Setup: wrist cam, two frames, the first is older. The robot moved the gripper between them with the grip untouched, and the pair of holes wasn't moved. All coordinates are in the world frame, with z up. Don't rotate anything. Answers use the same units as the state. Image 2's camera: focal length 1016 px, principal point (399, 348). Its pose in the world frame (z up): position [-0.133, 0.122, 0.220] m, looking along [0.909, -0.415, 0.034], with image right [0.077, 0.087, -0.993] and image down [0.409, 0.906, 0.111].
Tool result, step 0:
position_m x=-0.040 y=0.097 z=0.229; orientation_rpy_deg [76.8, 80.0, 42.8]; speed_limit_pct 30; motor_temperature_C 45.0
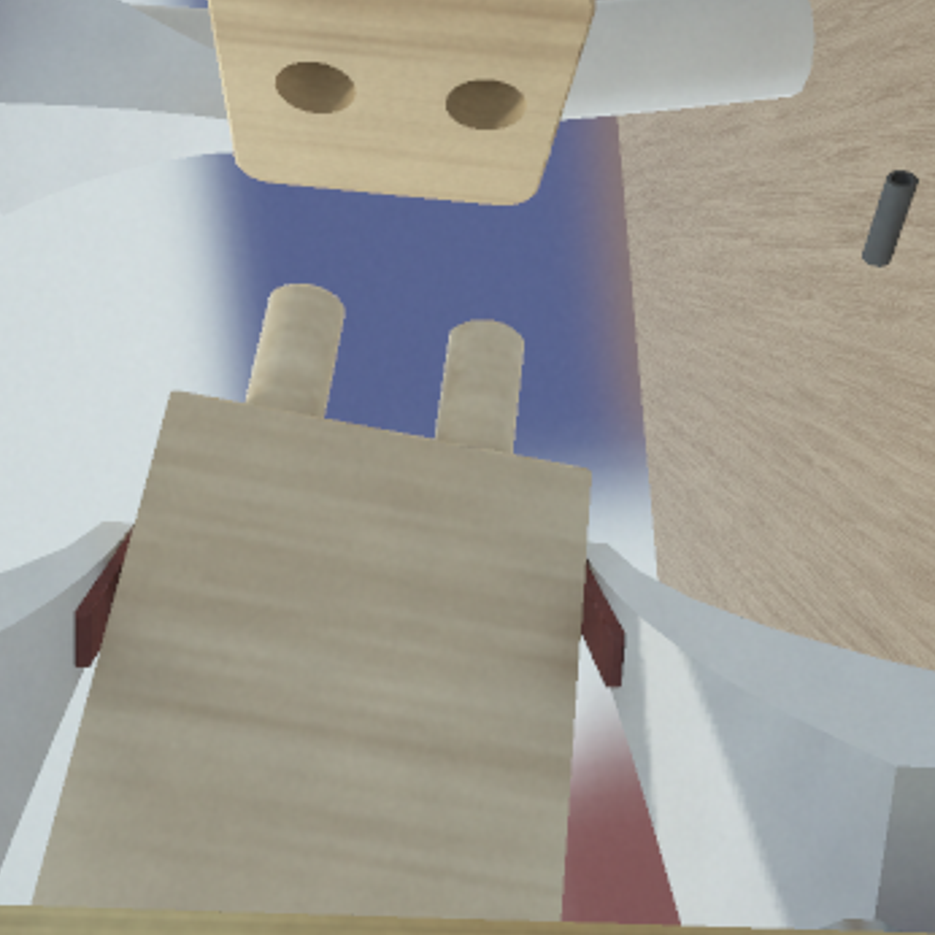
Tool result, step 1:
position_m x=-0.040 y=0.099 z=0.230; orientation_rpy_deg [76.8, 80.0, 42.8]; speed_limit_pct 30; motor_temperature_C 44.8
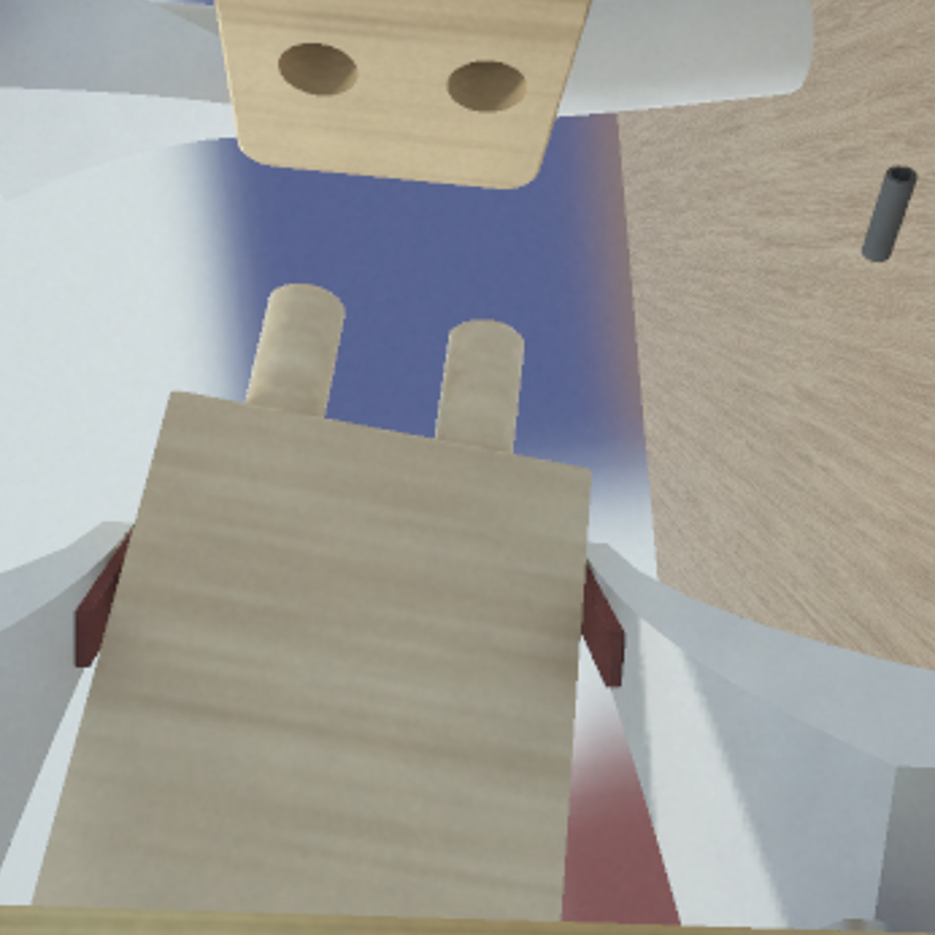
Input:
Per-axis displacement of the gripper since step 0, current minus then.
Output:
x=0.000 y=0.002 z=0.001

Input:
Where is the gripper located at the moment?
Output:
x=-0.040 y=0.099 z=0.230
